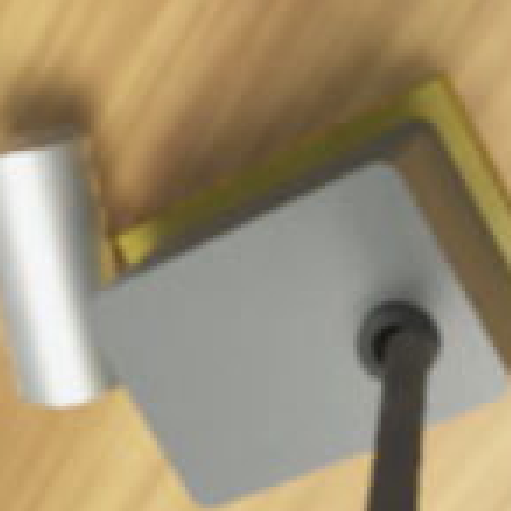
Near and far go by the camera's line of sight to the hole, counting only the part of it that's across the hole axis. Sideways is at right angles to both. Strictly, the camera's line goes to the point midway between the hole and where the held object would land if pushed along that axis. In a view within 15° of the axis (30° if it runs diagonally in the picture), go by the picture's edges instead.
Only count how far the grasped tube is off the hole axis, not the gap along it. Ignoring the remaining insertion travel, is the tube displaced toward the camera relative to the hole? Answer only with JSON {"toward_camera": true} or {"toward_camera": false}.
{"toward_camera": true}
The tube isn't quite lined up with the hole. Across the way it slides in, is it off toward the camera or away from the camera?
toward
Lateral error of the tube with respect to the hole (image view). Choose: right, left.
Right
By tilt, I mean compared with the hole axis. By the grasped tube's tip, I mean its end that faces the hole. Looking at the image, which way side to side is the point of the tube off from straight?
Left
